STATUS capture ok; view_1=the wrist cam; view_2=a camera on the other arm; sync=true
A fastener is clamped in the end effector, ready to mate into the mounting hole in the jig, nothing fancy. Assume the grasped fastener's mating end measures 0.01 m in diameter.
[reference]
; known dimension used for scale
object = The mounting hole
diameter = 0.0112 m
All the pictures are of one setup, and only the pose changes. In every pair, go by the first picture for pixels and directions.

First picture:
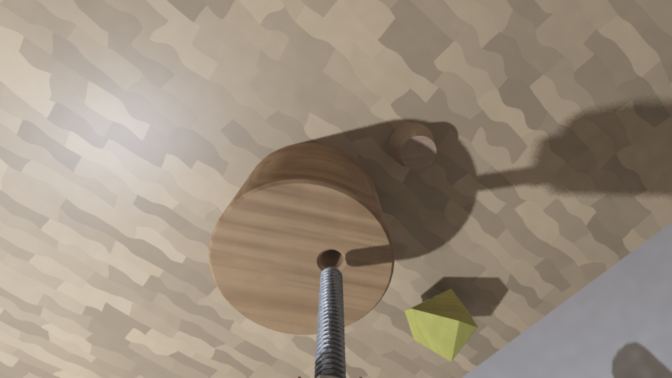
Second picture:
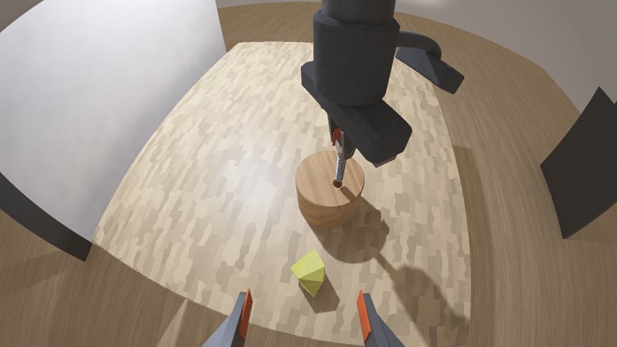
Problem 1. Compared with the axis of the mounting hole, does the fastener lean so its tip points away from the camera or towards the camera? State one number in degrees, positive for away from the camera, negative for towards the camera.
0.0
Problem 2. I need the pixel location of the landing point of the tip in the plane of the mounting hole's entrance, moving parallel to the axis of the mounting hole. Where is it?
(331, 261)
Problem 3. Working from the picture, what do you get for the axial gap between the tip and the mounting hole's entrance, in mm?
10.8 mm

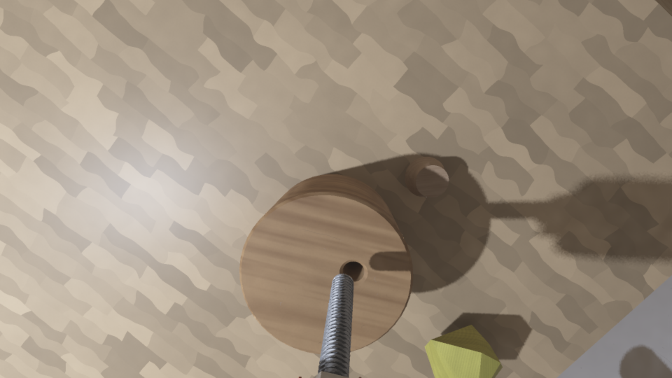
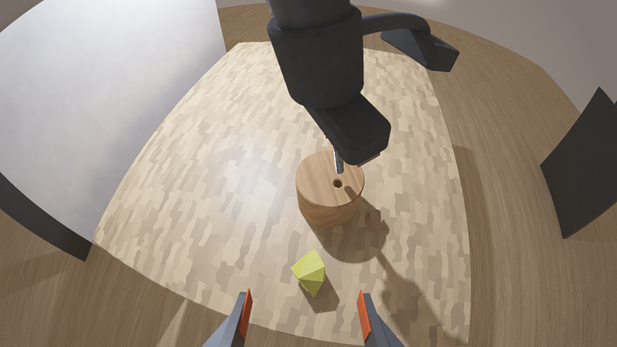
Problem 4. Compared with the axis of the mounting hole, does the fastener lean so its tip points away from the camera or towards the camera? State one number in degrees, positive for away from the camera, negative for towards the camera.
-7.8
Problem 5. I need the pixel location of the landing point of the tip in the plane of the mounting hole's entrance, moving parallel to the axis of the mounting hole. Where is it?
(343, 266)
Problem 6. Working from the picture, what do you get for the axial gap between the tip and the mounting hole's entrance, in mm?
17.9 mm

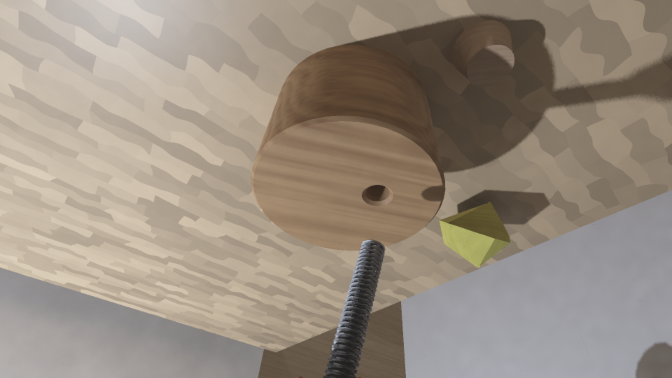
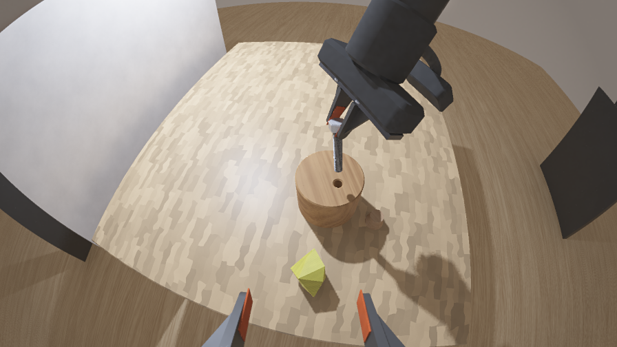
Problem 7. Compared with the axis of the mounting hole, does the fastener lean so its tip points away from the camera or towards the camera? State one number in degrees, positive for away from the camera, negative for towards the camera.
+1.9
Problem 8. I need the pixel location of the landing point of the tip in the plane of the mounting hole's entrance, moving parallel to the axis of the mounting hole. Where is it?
(373, 197)
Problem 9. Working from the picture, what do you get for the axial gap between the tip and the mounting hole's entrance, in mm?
26.7 mm

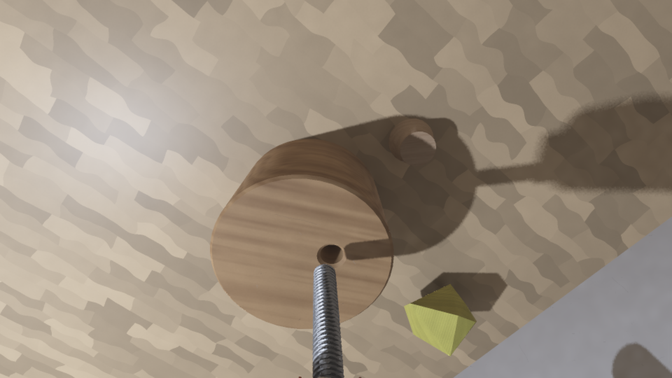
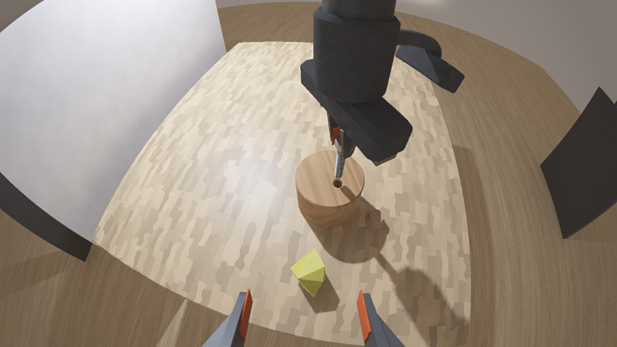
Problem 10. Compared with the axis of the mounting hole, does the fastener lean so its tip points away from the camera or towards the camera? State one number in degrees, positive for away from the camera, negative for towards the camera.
-1.4
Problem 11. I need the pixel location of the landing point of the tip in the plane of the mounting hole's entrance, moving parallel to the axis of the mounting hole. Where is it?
(325, 255)
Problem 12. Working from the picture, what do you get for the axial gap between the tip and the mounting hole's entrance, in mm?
13.1 mm
